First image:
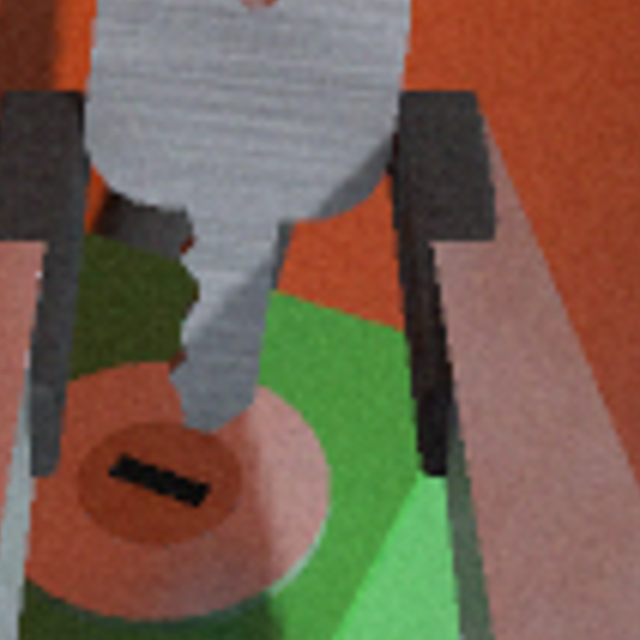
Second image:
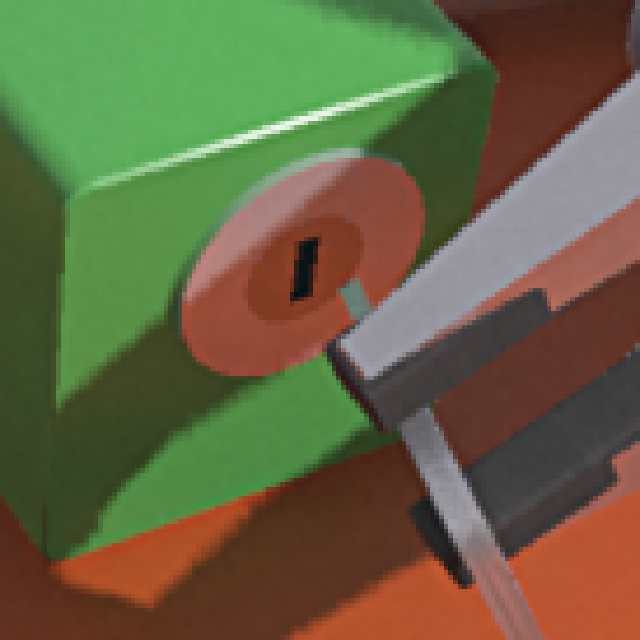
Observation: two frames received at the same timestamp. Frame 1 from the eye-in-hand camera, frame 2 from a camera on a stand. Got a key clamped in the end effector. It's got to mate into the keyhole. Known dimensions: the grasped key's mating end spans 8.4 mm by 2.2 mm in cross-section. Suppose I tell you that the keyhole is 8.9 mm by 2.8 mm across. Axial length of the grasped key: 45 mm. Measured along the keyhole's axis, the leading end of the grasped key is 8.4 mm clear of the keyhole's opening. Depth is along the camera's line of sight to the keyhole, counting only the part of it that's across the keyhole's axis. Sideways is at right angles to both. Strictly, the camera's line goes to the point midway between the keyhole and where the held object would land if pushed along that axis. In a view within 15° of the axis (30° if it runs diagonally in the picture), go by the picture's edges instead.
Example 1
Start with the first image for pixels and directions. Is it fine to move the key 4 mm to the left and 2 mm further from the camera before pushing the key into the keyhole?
Not yet. Swing the key's rear end 7 degrees to the left and 11 degrees nearer to the camera, pivoting on its tip. Turn it 25 degrees clockwise, as seen from its rear end. Then make that move, and guide it straight in.
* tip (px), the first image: (200, 422)
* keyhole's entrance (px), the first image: (159, 481)
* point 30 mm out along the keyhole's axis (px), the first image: (152, 200)
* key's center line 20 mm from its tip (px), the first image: (228, 206)
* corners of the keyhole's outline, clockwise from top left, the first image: (121, 453), (212, 486), (198, 508), (106, 475)
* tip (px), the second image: (351, 290)
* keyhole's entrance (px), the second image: (304, 269)
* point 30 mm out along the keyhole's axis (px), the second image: (459, 455)
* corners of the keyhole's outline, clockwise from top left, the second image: (297, 241), (320, 234), (311, 296), (289, 303)
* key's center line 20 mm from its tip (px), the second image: (417, 423)
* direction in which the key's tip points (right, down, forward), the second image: [-0.26, -0.68, 0.68]
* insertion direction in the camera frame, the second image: [-0.47, -0.65, 0.60]
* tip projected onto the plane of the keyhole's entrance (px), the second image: (309, 240)
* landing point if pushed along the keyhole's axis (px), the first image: (201, 497)
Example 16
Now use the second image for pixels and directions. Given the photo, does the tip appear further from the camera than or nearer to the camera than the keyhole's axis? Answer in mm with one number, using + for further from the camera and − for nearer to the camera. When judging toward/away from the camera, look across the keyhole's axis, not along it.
-3
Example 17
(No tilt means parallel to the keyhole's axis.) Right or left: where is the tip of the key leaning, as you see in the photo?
right
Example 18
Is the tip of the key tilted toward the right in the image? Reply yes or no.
yes
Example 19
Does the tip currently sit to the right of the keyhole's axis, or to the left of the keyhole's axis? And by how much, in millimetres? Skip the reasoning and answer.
2 mm right
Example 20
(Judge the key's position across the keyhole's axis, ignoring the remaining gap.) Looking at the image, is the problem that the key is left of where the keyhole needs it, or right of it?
It's right of it.
